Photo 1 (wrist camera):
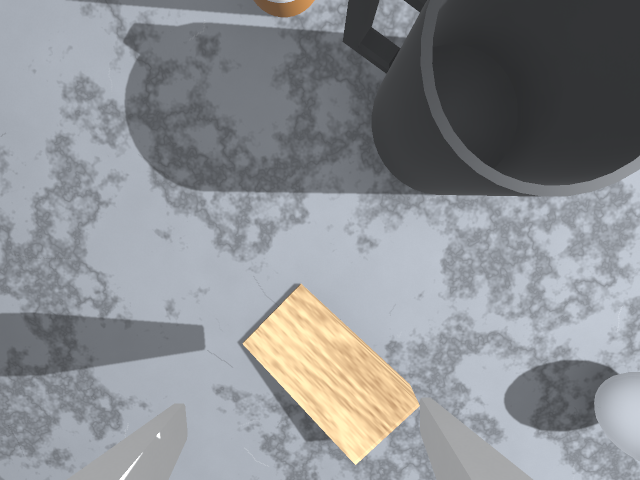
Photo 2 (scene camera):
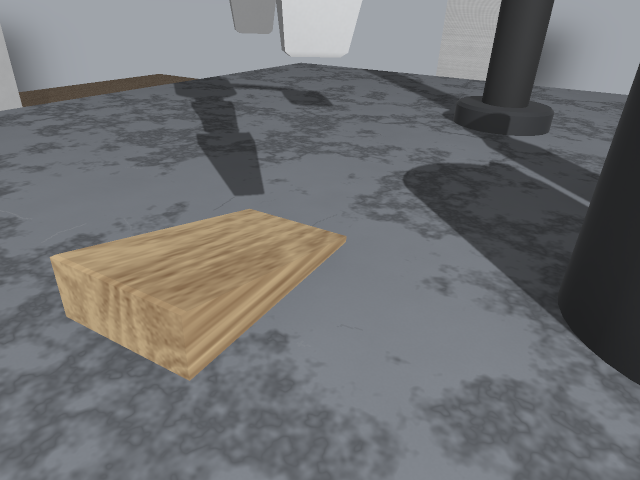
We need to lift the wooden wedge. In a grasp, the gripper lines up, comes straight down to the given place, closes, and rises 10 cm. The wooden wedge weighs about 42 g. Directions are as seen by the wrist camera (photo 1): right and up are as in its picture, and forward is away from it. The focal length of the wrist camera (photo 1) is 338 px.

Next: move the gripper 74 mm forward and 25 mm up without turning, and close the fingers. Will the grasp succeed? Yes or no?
No

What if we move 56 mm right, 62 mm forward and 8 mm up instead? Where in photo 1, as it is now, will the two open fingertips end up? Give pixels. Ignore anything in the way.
[324, 350] and [485, 346]

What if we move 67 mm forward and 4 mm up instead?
[229, 353] and [386, 349]

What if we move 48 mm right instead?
[304, 419] and [538, 414]
